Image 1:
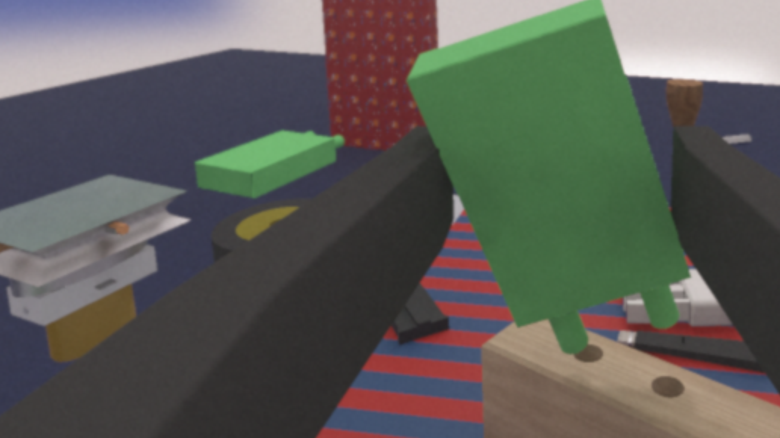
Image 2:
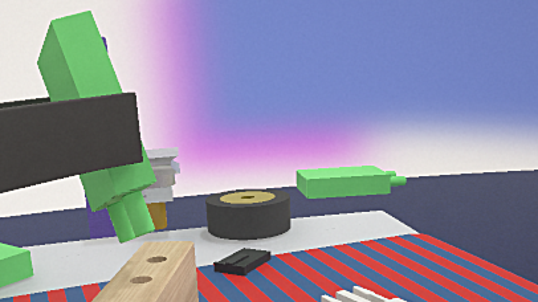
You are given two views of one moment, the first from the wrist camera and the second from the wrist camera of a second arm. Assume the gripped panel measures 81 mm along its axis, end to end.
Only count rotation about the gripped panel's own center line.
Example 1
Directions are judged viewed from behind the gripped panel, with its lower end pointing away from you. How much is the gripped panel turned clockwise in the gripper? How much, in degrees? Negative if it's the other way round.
-2
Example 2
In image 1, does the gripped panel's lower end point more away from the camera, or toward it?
Away
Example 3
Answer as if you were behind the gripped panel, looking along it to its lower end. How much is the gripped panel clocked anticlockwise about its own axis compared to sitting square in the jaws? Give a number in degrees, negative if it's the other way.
2
